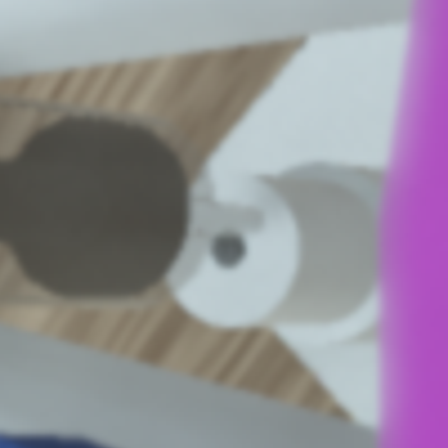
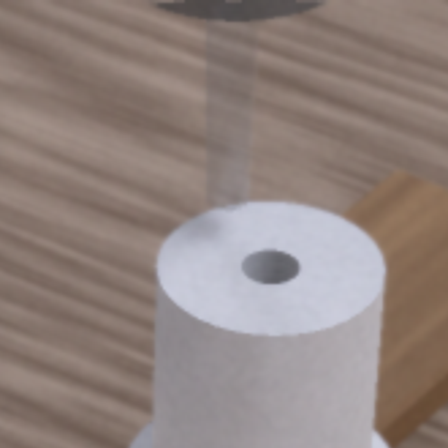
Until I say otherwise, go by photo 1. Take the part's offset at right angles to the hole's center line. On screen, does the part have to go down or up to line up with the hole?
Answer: Down
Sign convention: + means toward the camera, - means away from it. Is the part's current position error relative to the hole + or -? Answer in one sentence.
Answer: The error is +.
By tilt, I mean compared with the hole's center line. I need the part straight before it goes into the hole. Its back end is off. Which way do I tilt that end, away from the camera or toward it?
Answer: Toward the camera.
